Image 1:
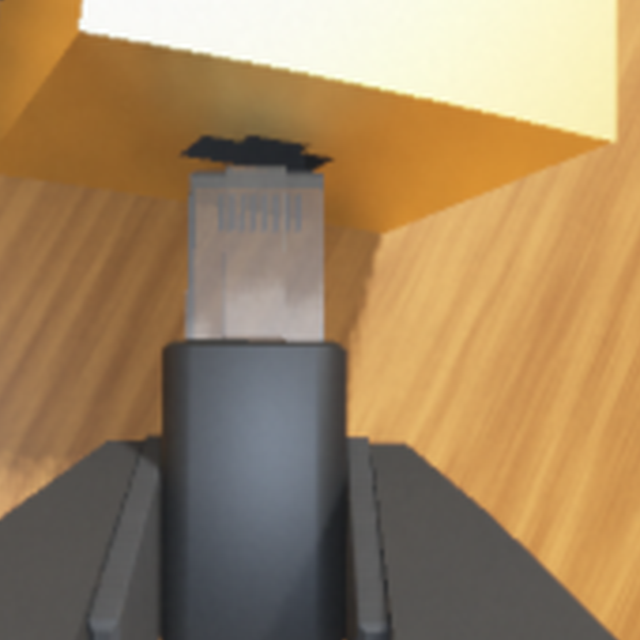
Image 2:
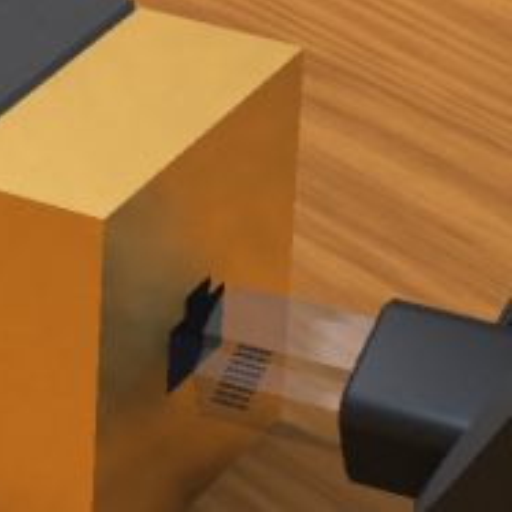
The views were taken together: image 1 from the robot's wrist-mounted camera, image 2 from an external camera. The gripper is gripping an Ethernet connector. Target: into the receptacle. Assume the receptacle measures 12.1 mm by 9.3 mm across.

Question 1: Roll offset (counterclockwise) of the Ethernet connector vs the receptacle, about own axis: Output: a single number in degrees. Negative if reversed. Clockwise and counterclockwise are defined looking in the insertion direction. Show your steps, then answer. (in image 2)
Across its leading end, its midline runs from (194, 393) to (238, 305)
Matched to the receptacle, that would run from (193, 375) to (238, 323)
So it's rolled about 23° counterclockwise
Answer: 23
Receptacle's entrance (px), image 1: (255, 156)
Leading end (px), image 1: (258, 180)
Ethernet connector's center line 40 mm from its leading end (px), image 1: (254, 636)
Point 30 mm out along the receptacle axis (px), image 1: (232, 498)
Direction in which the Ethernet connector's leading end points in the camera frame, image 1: [0.01, -1.00, 0.05]
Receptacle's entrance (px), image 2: (195, 338)
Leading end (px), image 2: (216, 349)
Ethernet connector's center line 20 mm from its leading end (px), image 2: (419, 402)
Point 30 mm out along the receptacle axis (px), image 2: (496, 426)
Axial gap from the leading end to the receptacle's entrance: 1.9 mm
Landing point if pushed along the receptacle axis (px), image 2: (198, 343)
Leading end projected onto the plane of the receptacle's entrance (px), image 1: (259, 160)
